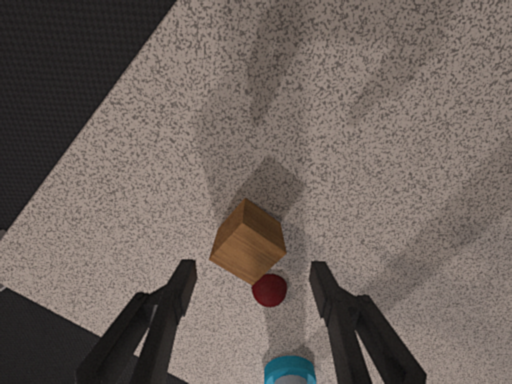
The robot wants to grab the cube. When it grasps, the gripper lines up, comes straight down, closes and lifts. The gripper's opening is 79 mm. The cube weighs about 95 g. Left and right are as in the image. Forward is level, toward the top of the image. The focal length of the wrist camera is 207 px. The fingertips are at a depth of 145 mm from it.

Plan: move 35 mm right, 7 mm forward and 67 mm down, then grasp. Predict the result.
A finger hits the cube on the way in.
